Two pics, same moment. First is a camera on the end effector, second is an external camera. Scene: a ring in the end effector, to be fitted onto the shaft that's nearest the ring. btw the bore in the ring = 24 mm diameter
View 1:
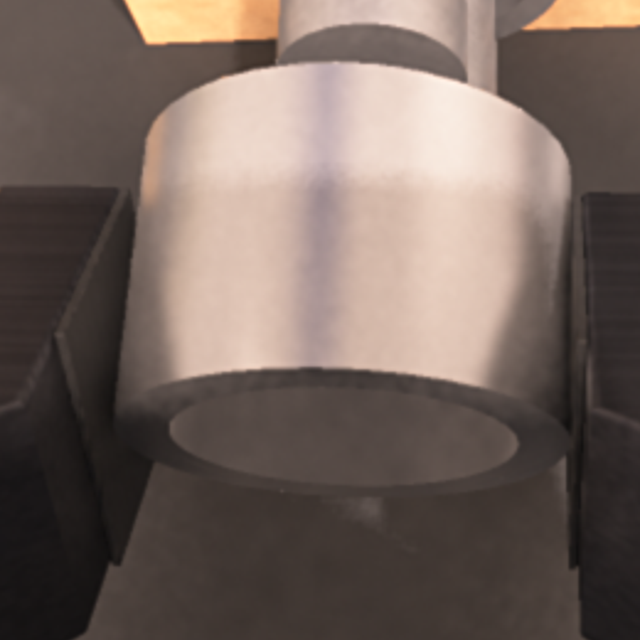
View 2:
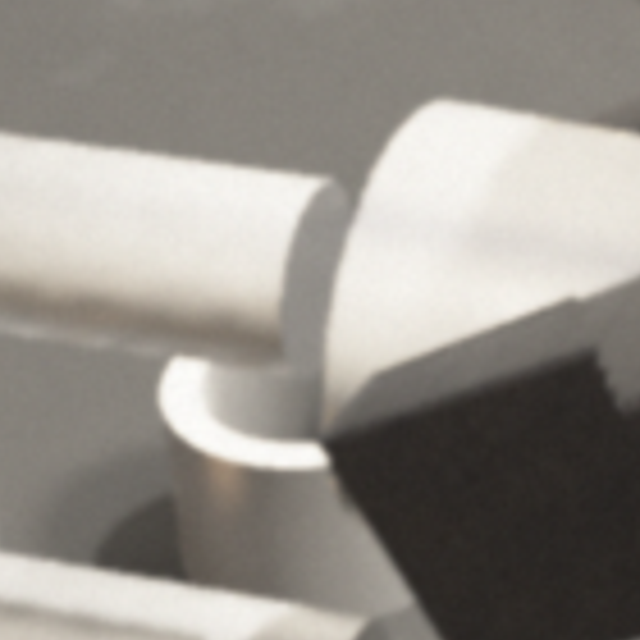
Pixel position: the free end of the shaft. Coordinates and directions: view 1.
(372,79)
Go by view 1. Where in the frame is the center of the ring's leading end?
(361,172)
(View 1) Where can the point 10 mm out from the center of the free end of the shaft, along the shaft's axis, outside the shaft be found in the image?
(369,196)
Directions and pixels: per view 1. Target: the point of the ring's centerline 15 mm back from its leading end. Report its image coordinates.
(351,360)
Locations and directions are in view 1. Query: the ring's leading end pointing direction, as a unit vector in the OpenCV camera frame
[0.01, -0.94, 0.35]
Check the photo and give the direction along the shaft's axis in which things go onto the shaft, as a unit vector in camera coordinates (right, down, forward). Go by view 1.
[-0.02, -0.93, 0.37]
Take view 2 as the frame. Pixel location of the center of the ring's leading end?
(409,317)
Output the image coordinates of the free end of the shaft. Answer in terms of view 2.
(319,281)
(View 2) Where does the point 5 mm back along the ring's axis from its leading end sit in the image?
(473,330)
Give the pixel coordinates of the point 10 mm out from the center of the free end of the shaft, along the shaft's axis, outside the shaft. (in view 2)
(448,300)
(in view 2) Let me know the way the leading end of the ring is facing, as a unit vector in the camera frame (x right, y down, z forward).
[-0.95, -0.20, 0.26]
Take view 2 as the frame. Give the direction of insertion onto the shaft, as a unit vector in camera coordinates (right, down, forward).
[-0.96, -0.16, 0.25]
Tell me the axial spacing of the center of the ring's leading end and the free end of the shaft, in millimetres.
7.2
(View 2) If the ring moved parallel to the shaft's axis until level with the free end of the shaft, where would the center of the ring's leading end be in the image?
(316,303)
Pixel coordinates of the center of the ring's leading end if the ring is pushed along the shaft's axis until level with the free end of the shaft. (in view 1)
(364,89)
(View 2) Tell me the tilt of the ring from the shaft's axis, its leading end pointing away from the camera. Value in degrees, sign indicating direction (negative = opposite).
1
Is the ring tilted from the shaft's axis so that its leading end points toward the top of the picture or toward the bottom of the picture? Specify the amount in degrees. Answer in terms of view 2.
2 degrees up
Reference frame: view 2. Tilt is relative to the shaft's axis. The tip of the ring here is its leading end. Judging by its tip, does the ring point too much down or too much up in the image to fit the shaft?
up
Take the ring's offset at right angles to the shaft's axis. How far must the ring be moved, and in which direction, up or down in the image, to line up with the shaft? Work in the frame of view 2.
1.6 mm up
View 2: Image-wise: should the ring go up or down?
Up
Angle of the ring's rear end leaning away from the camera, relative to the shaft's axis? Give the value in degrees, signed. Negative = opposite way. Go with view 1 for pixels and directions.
2
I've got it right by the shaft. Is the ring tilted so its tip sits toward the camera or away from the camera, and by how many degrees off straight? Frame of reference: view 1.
Tip toward the camera, 2°
